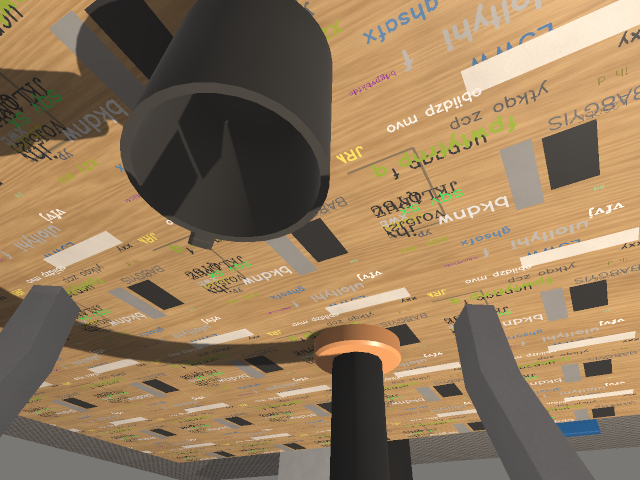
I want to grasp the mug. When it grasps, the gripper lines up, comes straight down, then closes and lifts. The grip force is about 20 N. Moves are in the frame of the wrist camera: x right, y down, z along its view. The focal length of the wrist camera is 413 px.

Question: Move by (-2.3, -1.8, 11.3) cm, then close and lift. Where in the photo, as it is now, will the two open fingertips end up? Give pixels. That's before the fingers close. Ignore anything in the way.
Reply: (153, 235) and (347, 244)

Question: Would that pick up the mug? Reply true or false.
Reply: false
